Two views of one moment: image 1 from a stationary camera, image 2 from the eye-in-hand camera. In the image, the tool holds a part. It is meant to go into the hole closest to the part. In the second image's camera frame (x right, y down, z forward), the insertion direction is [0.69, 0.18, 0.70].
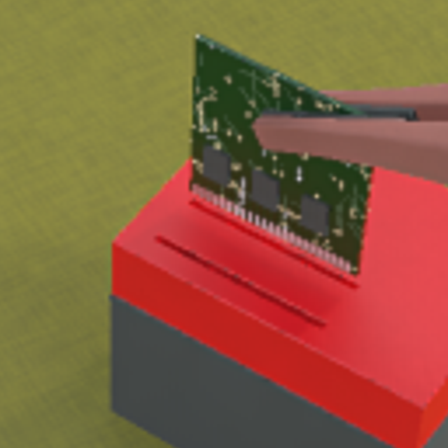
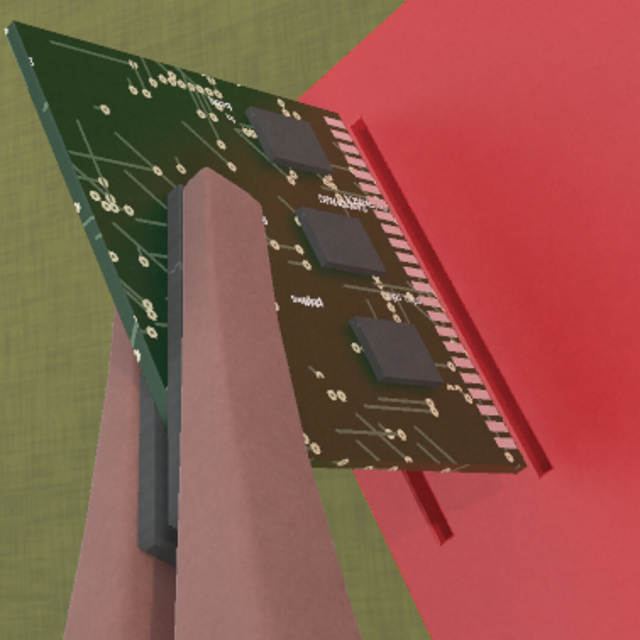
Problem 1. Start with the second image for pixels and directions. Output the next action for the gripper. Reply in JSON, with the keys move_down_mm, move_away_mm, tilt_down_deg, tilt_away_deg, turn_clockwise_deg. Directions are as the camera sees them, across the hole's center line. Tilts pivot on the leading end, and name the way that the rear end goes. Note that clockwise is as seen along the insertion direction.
{"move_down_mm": 0.0, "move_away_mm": 0.0, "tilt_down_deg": 0, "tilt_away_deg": 0, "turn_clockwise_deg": 0}
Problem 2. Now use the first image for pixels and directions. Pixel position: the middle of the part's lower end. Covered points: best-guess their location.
x=273, y=232
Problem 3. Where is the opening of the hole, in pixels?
x=272, y=243
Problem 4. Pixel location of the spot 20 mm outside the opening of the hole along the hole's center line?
x=276, y=189
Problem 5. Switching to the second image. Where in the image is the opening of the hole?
x=442, y=284
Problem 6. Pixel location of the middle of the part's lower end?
x=422, y=281
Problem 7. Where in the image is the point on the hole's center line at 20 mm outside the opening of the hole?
x=338, y=266
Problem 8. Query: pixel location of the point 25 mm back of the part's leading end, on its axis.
x=284, y=257
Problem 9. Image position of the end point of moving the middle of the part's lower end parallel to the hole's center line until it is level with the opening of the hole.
x=442, y=284
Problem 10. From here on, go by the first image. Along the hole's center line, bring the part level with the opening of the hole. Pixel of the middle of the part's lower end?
x=272, y=243
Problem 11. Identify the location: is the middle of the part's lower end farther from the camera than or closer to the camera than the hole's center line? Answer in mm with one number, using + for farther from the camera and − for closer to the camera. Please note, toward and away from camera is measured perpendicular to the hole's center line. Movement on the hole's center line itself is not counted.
0
